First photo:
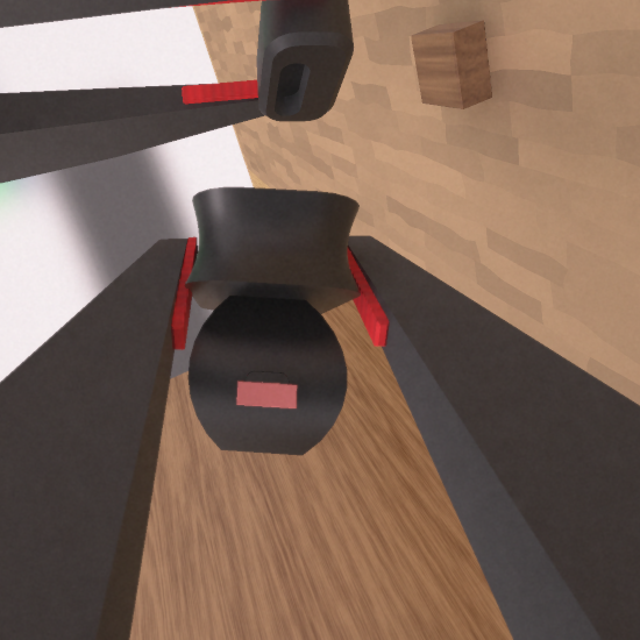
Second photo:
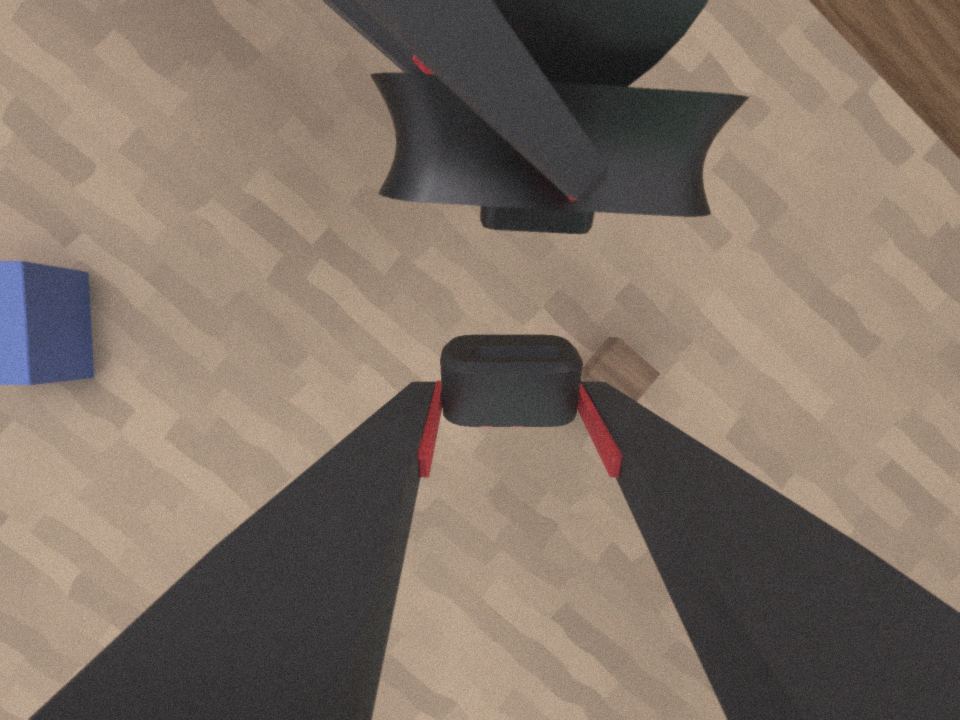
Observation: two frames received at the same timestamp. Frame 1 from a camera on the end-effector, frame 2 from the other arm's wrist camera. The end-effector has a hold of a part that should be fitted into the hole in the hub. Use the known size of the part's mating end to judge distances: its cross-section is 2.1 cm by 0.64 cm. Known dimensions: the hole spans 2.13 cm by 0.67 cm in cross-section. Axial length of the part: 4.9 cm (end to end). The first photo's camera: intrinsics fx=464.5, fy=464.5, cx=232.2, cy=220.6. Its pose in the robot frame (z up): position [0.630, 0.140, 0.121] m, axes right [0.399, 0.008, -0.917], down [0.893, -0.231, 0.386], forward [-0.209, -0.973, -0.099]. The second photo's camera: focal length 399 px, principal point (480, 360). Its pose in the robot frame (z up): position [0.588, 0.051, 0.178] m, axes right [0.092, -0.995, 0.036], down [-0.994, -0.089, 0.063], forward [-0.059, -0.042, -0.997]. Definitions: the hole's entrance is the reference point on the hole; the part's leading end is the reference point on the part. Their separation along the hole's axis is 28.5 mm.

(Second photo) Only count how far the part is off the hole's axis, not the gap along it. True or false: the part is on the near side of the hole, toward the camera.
True
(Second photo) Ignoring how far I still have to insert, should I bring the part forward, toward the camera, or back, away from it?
I should bring it back.
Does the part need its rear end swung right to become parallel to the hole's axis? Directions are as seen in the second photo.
no
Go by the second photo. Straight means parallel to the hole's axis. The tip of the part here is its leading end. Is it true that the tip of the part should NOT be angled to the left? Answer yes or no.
yes
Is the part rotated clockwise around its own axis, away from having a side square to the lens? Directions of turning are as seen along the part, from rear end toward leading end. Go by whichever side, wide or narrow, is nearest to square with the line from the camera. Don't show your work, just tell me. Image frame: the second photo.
no
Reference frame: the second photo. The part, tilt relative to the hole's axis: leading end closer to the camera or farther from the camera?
farther
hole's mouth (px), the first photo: (291, 92)
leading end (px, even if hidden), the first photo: (268, 205)
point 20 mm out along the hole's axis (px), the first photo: (296, 167)
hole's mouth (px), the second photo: (517, 351)
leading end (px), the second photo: (535, 228)
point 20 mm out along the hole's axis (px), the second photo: (521, 266)
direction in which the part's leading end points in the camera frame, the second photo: [-0.05, 0.86, 0.51]
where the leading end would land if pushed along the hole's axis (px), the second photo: (527, 364)
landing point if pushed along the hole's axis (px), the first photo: (263, 96)
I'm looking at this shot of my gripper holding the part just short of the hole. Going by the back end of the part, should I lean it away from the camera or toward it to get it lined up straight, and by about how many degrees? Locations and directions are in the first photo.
Toward the camera, 2°
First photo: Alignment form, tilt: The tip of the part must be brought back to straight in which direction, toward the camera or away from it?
The tip must be brought back 2° away from the camera.
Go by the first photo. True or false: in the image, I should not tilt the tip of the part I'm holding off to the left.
False
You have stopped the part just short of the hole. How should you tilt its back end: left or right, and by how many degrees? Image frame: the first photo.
Right, 5°
